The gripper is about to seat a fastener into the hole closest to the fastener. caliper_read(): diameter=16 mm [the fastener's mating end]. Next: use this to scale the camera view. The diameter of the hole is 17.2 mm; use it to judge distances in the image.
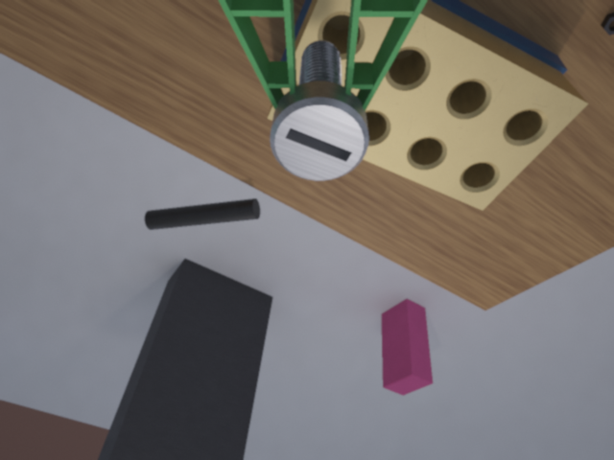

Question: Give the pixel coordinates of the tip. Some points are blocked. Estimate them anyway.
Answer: [320, 59]

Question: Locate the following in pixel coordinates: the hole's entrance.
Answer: [341, 36]

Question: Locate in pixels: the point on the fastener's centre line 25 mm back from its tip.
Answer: [320, 89]

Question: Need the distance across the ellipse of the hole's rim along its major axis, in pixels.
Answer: 40

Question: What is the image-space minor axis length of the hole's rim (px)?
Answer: 38

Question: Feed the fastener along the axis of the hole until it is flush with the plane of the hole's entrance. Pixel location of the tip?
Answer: [323, 35]

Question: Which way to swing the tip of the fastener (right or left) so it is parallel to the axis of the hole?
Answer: right

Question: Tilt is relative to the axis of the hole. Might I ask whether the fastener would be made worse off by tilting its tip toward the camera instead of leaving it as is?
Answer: Yes

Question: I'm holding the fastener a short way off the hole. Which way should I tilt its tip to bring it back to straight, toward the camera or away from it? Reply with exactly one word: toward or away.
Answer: away

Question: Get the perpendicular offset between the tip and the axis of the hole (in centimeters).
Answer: 0.80

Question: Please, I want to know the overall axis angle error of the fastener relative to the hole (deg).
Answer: 3
